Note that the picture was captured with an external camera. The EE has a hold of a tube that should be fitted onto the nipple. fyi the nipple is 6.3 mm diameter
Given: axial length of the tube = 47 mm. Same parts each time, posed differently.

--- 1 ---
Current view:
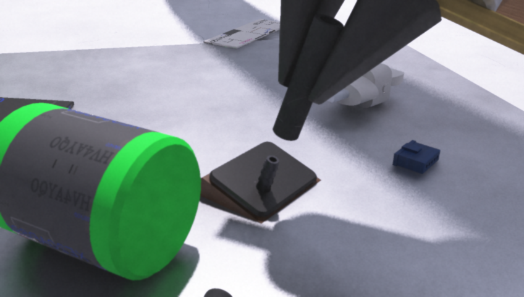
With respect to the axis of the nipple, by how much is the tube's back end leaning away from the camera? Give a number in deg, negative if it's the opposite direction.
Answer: 5
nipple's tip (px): [272, 159]
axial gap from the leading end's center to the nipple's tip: 11 mm

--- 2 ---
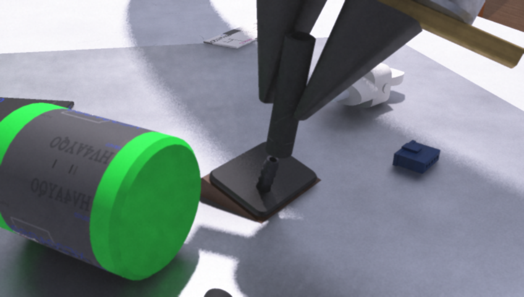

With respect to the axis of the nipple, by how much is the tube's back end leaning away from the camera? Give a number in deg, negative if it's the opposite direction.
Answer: 2
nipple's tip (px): [272, 159]
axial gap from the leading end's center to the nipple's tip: 5 mm

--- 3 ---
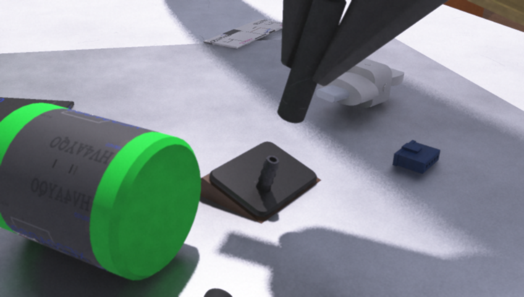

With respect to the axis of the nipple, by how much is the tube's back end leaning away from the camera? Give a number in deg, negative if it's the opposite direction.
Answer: 0
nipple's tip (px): [272, 159]
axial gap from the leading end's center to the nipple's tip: 20 mm

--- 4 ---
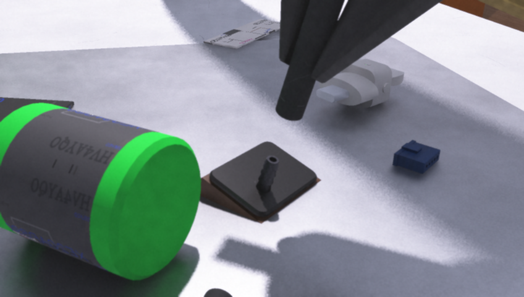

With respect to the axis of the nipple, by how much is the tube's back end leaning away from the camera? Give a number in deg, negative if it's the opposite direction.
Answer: 0
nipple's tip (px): [272, 159]
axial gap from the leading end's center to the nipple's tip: 22 mm

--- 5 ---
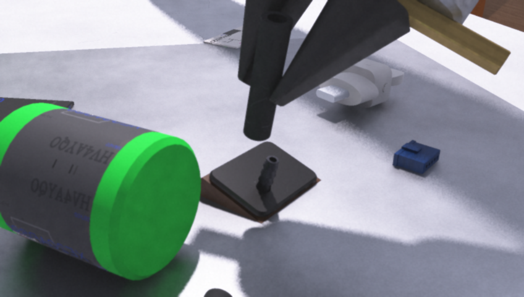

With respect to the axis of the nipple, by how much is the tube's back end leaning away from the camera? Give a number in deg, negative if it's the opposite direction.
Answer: -2
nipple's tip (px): [272, 159]
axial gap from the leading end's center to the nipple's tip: 11 mm

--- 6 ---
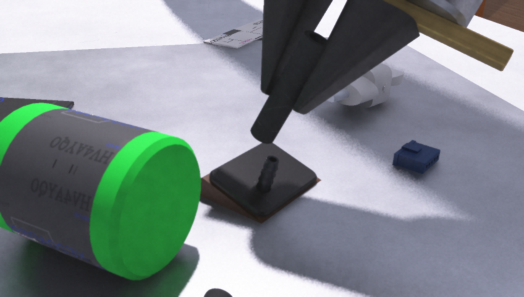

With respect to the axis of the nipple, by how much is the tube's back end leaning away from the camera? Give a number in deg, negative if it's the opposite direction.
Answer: 2
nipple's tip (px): [272, 159]
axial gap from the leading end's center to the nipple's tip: 2 mm

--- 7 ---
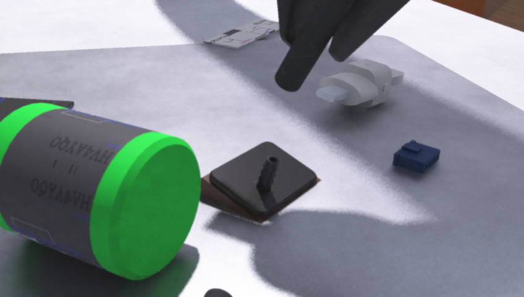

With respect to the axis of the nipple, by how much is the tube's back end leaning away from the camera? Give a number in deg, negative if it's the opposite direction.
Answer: -13
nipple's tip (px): [272, 159]
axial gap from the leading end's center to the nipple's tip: 29 mm

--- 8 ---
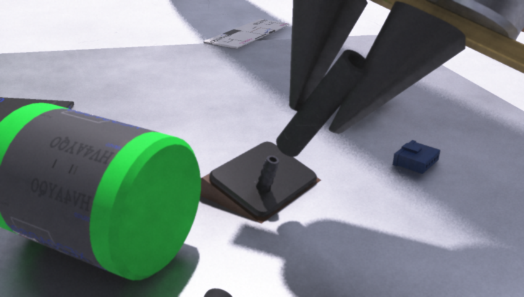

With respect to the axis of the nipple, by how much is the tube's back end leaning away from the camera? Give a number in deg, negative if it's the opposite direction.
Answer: -8
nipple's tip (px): [272, 159]
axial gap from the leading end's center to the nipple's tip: 8 mm
